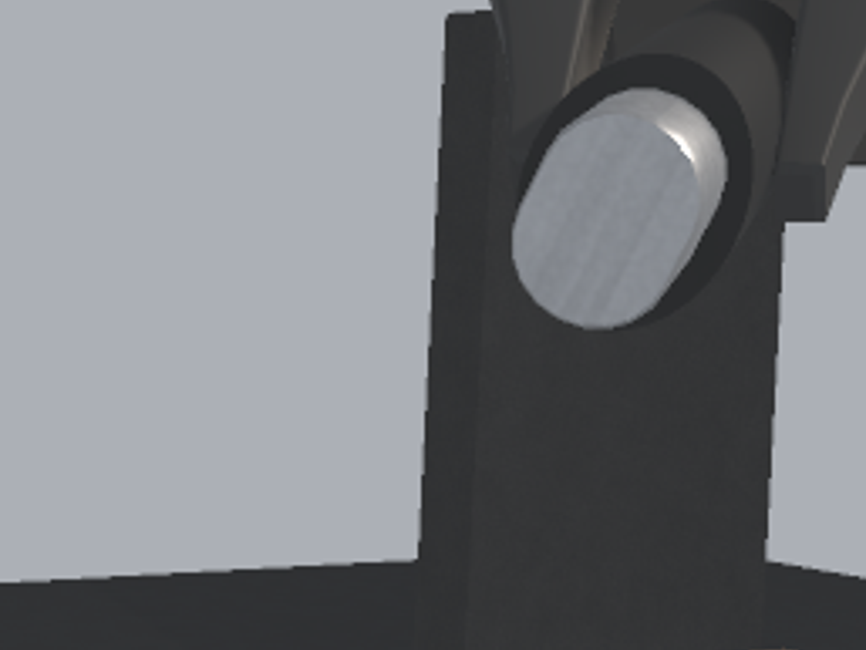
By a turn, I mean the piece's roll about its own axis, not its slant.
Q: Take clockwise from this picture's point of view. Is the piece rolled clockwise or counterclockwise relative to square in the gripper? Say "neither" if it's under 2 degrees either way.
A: Clockwise
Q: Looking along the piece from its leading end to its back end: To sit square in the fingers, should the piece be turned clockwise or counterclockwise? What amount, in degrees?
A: Counterclockwise, 26 degrees
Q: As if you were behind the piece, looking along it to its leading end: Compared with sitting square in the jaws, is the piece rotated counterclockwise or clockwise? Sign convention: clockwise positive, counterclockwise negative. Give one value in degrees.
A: -26
